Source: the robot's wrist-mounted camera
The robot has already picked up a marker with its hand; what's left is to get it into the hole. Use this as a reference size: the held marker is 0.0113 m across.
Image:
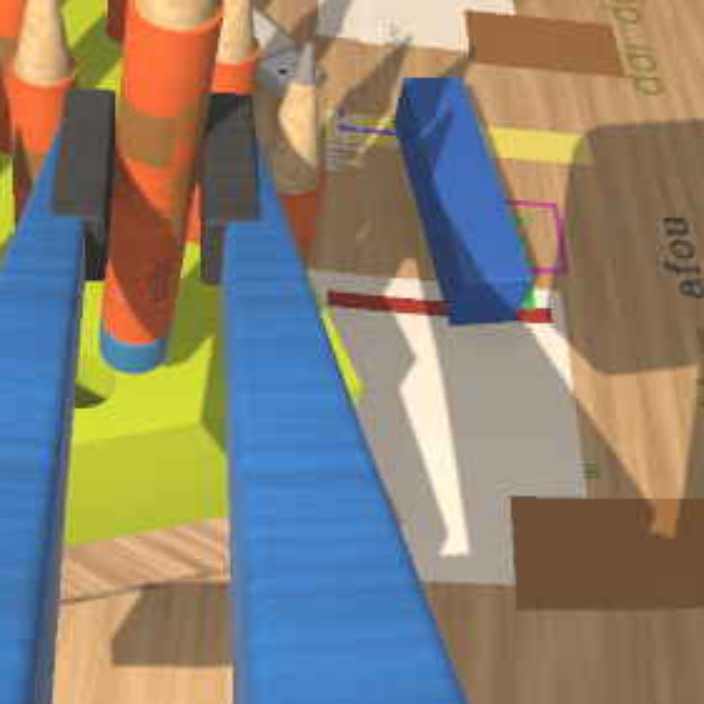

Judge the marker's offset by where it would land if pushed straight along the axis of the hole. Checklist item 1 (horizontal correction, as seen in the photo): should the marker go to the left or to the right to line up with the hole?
Left

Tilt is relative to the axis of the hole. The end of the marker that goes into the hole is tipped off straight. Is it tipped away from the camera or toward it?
away

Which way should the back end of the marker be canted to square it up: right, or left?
It should be canted left.

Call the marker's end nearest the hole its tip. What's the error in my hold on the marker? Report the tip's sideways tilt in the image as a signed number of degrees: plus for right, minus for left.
-2°
